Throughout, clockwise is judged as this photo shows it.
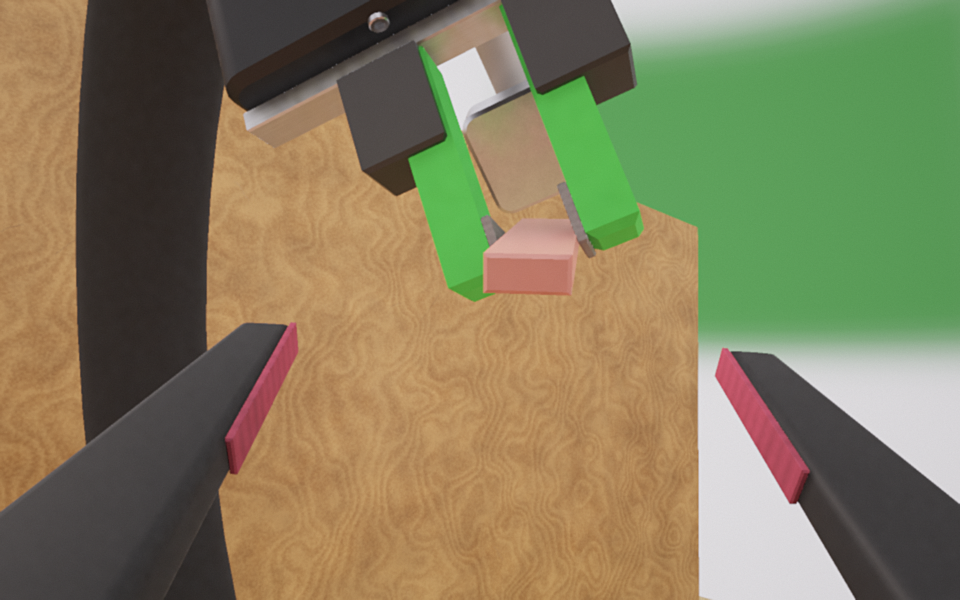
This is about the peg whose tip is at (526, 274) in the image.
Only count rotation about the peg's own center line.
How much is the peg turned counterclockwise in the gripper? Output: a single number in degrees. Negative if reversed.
-24
